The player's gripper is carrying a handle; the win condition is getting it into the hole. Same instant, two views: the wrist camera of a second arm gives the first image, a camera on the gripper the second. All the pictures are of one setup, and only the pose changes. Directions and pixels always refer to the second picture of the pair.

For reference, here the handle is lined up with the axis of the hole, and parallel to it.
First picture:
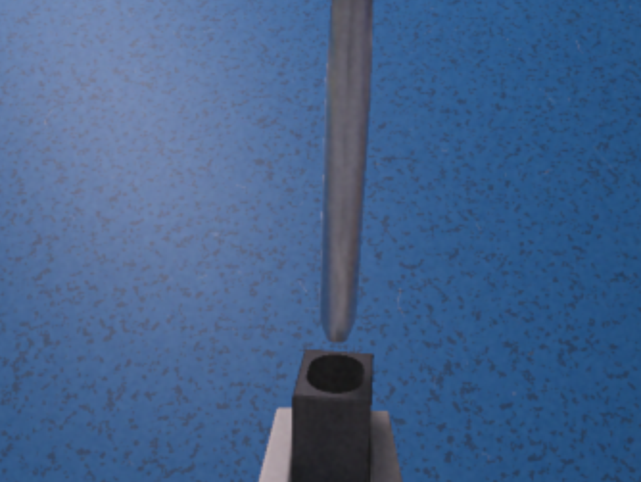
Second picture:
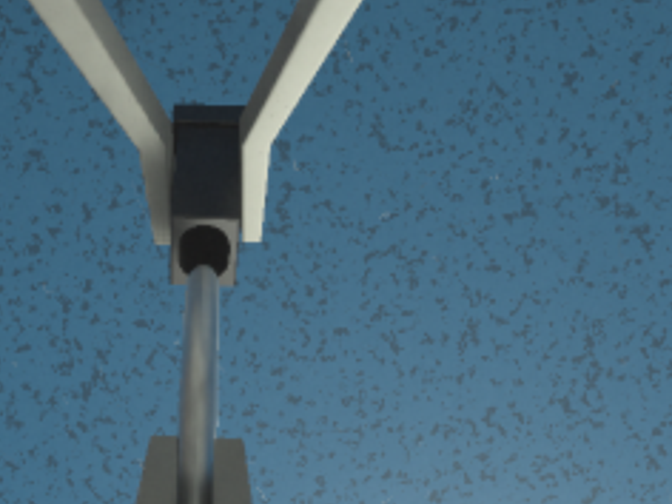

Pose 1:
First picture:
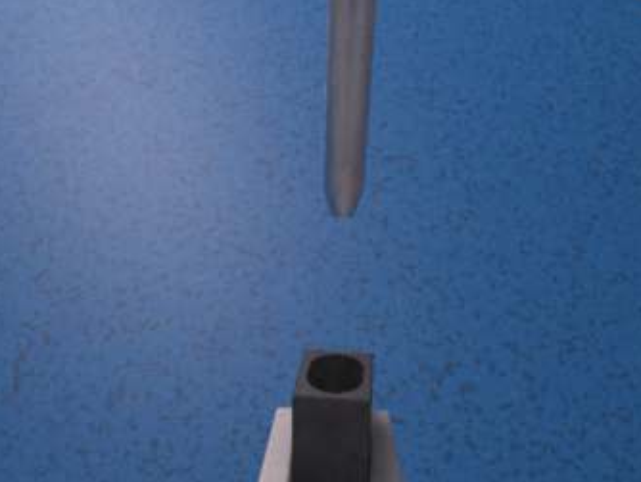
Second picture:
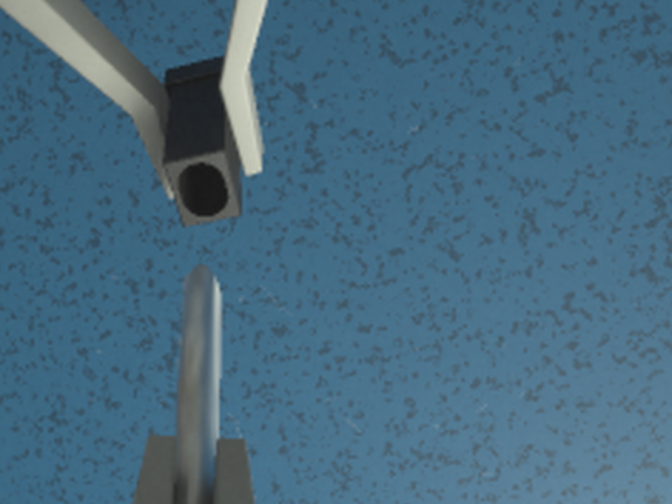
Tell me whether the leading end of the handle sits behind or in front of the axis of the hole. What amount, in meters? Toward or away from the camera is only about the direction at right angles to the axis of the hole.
Behind, 0.0018 m
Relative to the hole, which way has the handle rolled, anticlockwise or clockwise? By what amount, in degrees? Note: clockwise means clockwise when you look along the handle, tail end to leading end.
0.0 degrees
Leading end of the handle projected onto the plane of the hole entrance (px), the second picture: (205,197)
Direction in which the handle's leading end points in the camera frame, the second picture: [0.04, -0.69, 0.72]

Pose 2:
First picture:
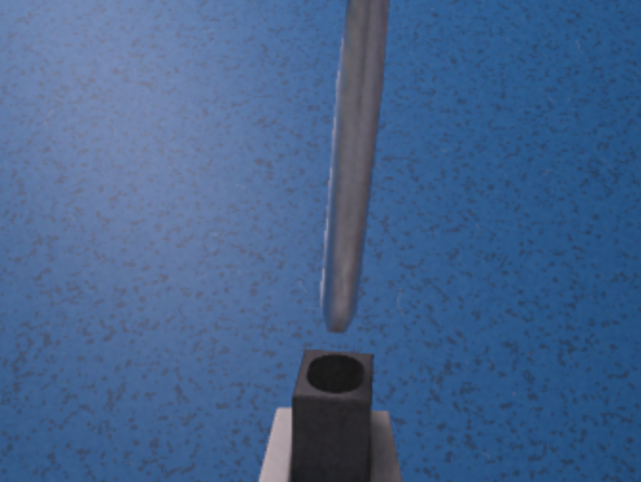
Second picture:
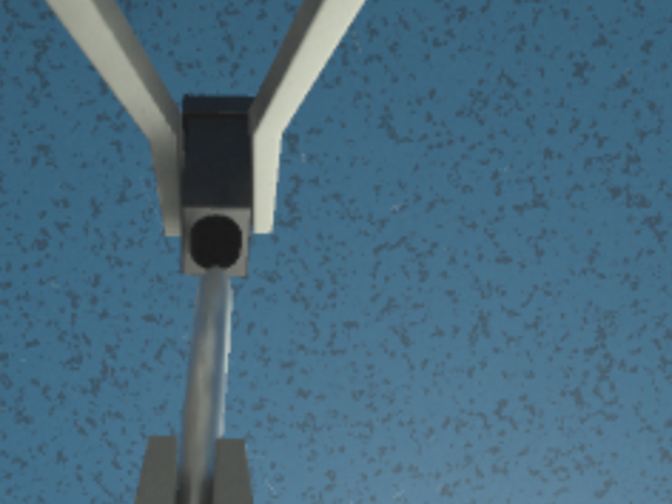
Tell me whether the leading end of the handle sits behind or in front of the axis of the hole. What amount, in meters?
Behind, 0.0023 m
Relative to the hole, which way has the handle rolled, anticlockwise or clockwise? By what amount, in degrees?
Anticlockwise, 8.1 degrees
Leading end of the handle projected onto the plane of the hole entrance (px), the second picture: (216,253)
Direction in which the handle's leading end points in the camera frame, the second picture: [0.09, -0.68, 0.73]
